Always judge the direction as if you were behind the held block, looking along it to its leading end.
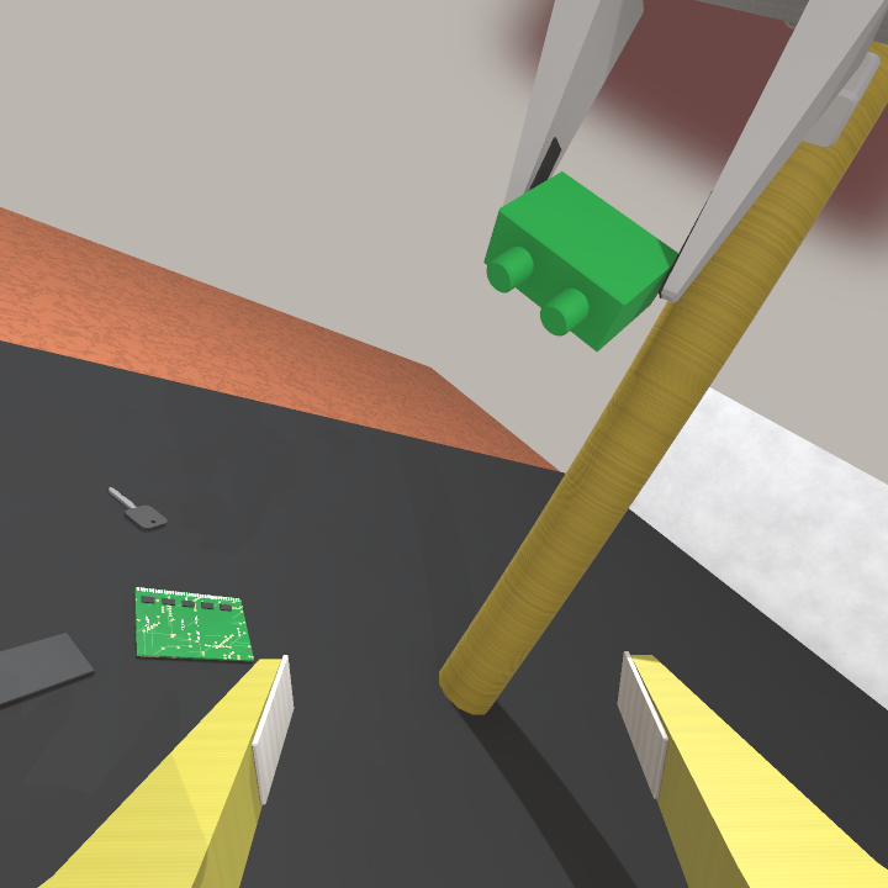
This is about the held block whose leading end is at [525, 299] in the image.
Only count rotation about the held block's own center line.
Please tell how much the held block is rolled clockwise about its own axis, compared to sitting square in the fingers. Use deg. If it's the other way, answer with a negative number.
-10
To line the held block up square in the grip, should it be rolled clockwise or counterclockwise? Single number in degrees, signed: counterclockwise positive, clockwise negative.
-10
